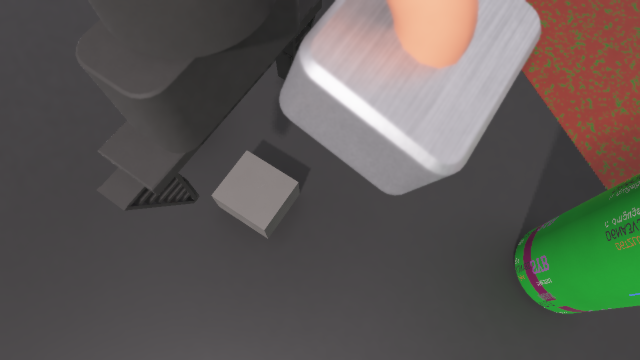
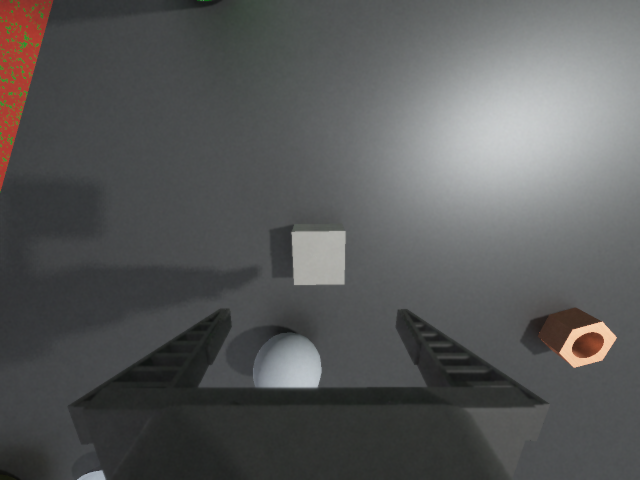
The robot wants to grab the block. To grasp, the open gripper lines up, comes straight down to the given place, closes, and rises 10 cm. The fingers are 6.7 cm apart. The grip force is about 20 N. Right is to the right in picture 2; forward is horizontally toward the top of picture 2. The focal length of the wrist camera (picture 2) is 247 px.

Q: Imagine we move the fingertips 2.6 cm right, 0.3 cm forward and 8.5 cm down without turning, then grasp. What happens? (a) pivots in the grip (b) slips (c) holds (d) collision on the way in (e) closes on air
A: d

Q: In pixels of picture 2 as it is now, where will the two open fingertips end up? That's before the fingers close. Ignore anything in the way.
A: (305, 244) and (396, 245)

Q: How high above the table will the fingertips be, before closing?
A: 0.8 cm

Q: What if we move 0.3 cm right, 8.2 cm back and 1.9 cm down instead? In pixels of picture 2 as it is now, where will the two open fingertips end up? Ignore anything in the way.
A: (262, 423) and (378, 422)

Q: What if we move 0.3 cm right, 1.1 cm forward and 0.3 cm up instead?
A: (235, 295) and (409, 296)

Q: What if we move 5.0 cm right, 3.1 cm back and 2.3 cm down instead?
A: (346, 341) and (471, 341)

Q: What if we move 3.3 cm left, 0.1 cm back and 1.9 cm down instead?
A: (174, 297) and (316, 298)
